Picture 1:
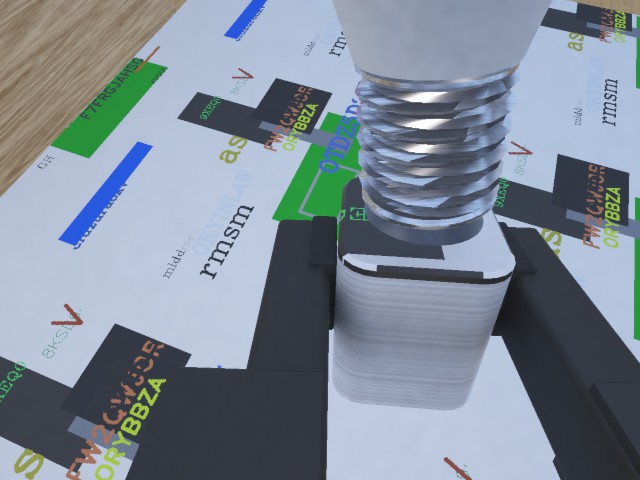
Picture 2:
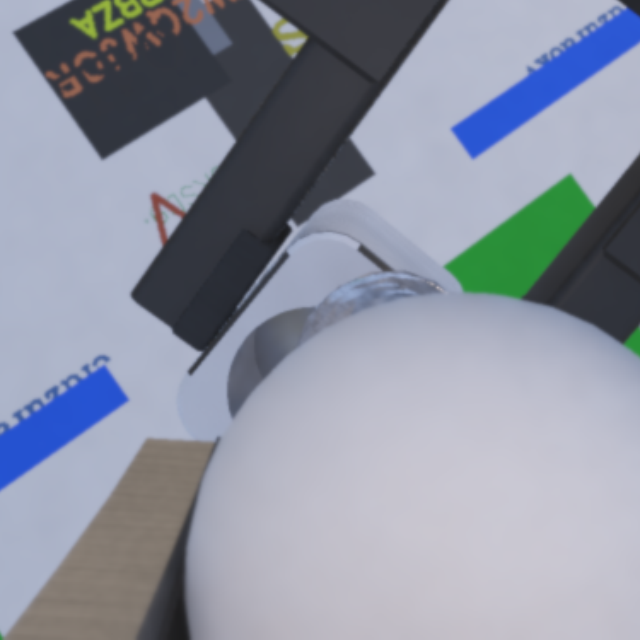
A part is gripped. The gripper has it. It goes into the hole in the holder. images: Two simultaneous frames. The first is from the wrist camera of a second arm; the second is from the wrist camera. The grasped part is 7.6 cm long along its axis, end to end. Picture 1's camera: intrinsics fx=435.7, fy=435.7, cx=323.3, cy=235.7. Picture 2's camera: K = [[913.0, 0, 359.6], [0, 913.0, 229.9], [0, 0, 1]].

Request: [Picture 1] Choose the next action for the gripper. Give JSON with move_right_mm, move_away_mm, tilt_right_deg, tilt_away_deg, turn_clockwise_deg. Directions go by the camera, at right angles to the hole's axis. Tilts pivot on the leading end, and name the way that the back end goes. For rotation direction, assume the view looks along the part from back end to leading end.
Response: {"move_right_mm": -0.2, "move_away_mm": 14.7, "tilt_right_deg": 5, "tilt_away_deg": 5, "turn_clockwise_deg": 0}

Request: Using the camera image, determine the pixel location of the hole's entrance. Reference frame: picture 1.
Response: [422, 211]

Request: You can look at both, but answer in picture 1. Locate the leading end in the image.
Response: [427, 192]

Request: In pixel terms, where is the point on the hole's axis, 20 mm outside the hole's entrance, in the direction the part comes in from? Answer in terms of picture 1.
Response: [437, 130]

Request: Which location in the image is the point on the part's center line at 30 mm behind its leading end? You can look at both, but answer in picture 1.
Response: [437, 23]

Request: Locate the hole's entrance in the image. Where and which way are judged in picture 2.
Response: [315, 393]

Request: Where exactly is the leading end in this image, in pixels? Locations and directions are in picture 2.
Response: [387, 359]

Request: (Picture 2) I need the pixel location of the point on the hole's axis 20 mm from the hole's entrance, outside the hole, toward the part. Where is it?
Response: [301, 443]

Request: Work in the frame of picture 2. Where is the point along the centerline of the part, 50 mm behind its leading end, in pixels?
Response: [453, 540]

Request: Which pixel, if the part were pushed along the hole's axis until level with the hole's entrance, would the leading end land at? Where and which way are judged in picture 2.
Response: [388, 334]

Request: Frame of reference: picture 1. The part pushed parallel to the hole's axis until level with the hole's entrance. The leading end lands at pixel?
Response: [417, 246]

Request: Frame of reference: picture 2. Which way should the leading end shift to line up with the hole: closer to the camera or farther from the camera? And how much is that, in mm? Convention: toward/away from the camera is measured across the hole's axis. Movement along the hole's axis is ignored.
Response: Farther, 11.4 mm

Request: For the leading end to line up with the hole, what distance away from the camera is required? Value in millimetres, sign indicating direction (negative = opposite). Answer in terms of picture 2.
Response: 11.4
